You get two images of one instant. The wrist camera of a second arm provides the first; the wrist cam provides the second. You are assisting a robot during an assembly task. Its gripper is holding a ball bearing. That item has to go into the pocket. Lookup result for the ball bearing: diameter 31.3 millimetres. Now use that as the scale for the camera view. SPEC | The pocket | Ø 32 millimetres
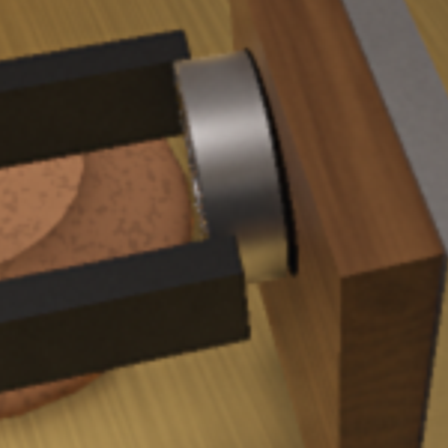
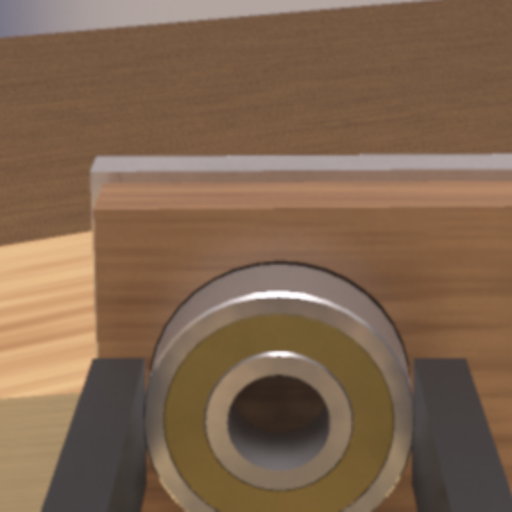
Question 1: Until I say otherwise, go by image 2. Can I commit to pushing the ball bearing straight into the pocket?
Not yet. Swing the ball bearing's tail end 2° right, pivoting on its leading end. Then slide it straight in.
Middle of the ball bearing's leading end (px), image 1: (263, 164)
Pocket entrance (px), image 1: (269, 163)
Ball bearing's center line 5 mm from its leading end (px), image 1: (227, 170)
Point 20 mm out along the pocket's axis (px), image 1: (123, 194)
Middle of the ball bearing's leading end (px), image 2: (279, 387)
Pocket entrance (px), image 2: (279, 385)
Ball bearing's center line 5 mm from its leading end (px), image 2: (279, 405)
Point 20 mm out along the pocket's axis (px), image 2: (284, 463)
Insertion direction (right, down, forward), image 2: [-0.03, -0.20, 0.98]
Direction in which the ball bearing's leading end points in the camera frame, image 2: [0.01, -0.20, 0.98]
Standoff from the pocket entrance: 0.8 mm
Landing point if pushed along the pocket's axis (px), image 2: (279, 384)
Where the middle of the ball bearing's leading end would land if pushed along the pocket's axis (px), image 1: (269, 163)
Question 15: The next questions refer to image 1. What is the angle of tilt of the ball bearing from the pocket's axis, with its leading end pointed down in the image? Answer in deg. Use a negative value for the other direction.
2
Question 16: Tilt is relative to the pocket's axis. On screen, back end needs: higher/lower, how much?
Lower, 2°
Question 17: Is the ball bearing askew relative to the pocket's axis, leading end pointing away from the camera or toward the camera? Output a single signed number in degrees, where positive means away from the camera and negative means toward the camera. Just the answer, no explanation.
-1
